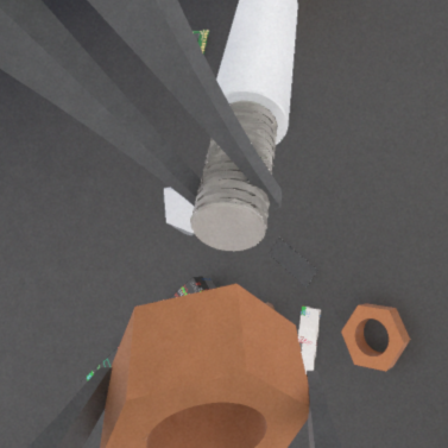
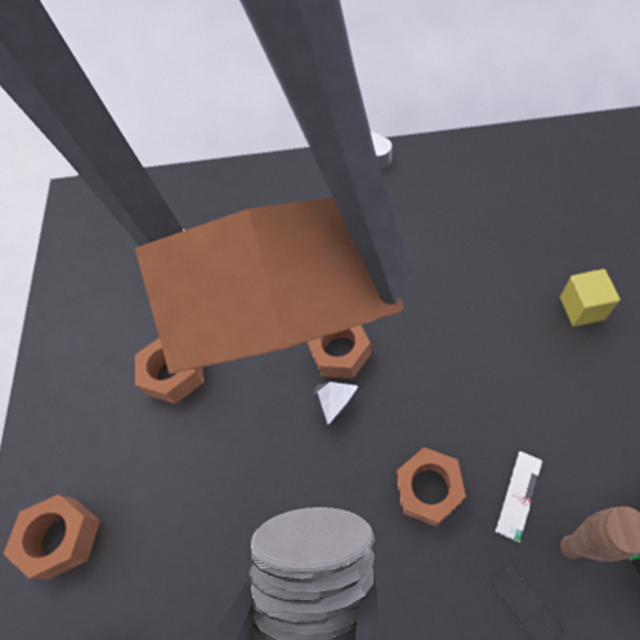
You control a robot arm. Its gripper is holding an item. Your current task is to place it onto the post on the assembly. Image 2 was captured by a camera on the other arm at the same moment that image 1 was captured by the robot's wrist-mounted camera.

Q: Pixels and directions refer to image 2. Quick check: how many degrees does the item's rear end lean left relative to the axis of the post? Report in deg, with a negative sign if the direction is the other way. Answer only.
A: 15

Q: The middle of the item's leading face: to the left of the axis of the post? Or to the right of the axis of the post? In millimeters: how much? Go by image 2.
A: 3.7 mm left

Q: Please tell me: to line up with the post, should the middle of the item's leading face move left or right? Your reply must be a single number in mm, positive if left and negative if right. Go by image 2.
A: -3.7

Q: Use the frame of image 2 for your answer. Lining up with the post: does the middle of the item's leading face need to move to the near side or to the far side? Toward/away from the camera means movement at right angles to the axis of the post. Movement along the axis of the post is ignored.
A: Far side
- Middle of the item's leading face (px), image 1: (204, 345)
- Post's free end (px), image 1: (227, 229)
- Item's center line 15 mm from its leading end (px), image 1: (207, 410)
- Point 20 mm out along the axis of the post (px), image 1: (217, 288)
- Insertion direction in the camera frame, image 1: [0.05, -0.62, 0.78]
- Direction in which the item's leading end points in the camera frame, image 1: [-0.18, -0.51, 0.84]
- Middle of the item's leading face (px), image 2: (294, 335)
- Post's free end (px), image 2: (313, 532)
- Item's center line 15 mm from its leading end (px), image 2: (273, 256)
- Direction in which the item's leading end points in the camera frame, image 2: [0.25, 0.97, 0.03]
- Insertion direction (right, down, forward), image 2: [-0.01, 1.00, 0.03]
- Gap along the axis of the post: 38.5 mm
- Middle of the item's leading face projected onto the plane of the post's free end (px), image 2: (292, 544)
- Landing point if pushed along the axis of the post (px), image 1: (228, 217)

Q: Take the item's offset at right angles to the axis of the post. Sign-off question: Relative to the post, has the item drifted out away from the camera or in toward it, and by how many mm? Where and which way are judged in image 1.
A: In toward the camera, 5.5 mm

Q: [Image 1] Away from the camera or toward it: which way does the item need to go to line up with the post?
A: away
